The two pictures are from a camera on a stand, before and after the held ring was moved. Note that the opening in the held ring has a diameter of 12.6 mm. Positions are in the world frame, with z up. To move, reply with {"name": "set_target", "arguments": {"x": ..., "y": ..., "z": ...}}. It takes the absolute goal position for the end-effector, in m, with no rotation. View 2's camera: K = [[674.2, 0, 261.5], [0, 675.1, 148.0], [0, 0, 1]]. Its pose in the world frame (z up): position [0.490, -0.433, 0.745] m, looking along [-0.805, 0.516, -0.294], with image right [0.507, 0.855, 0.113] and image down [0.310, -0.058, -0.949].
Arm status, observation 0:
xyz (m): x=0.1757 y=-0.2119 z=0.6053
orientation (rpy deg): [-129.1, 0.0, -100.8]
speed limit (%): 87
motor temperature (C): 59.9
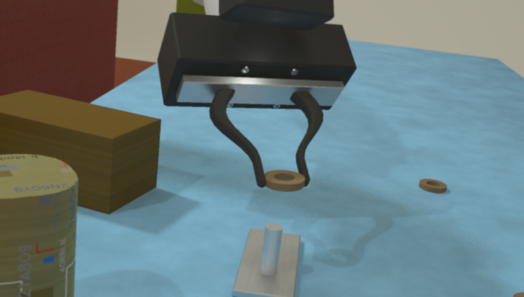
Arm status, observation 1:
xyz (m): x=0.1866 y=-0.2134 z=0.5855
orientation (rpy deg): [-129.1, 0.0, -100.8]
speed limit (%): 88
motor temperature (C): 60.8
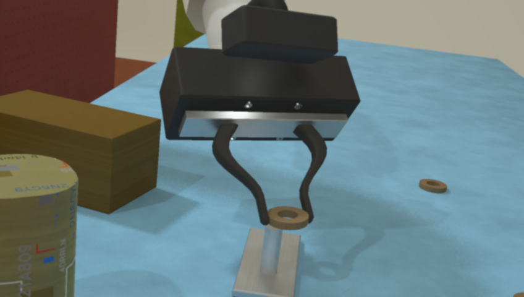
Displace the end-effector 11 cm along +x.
{"name": "set_target", "arguments": {"x": 0.2966, "y": -0.2134, "z": 0.5855}}
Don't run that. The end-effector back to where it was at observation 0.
{"name": "set_target", "arguments": {"x": 0.1757, "y": -0.2119, "z": 0.6053}}
